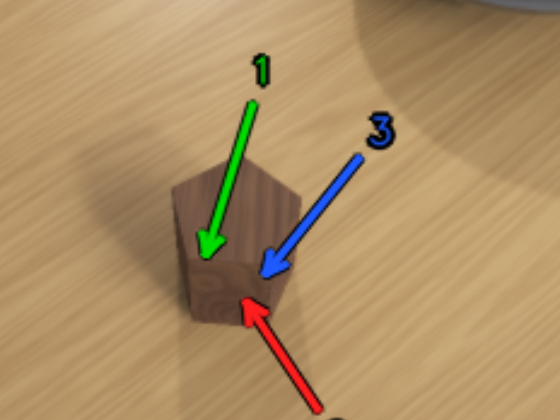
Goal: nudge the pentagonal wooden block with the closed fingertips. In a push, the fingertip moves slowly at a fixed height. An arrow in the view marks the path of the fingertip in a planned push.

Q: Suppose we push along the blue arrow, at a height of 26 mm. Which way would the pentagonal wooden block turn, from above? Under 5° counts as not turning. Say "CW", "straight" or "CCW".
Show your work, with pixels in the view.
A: The push goes from (359, 158) to (265, 273).
In the view, it goes mostly down.
The center of mass is at (234, 246). Projected to the push's height, it's at (234, 233).
The push's line passes right of the center of mass.
Pushing down, right of the center of mass, turns it clockwise.
Answer: CW
